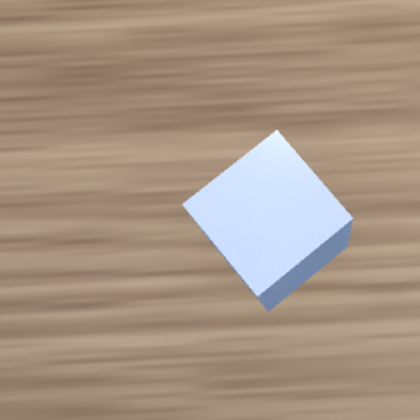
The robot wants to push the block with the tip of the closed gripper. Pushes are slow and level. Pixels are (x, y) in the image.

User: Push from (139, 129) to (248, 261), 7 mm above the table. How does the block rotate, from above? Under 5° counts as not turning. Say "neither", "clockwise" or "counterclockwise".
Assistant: counterclockwise
